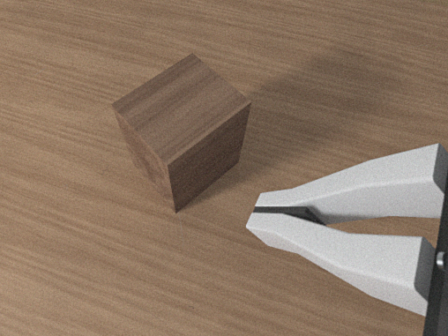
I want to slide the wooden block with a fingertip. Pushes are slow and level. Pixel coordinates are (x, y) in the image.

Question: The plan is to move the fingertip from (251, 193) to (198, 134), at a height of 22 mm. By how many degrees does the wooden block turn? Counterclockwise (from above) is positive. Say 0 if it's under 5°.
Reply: 35
